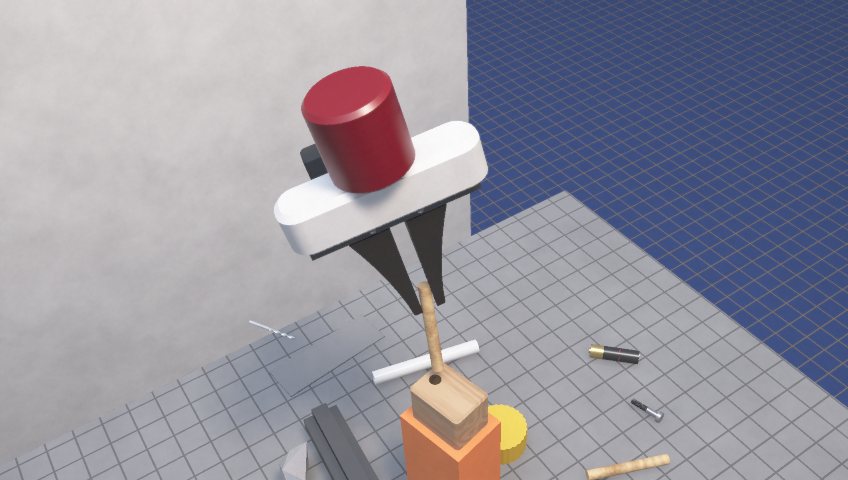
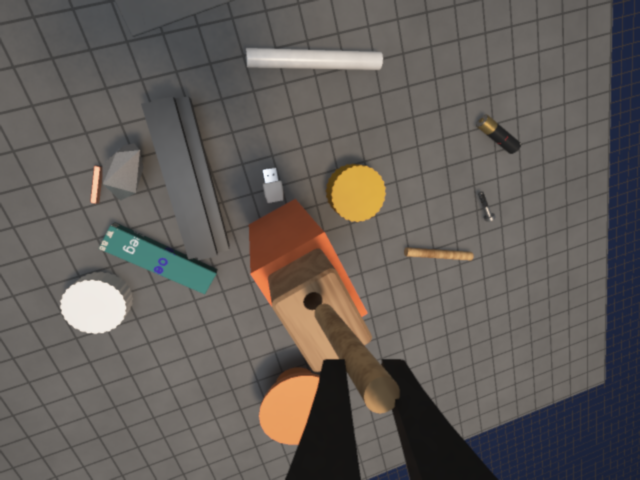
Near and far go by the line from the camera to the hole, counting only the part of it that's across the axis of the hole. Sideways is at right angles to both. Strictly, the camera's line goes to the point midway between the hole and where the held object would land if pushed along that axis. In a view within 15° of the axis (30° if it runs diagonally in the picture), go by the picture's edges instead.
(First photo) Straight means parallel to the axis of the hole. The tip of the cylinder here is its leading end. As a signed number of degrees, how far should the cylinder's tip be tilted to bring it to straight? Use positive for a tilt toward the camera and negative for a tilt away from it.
-12°
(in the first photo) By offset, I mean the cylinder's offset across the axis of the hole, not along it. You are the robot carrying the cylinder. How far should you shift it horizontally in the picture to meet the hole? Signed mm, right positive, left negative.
-3 mm
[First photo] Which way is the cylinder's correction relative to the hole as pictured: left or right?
Left
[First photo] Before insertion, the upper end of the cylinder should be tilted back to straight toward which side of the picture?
Right
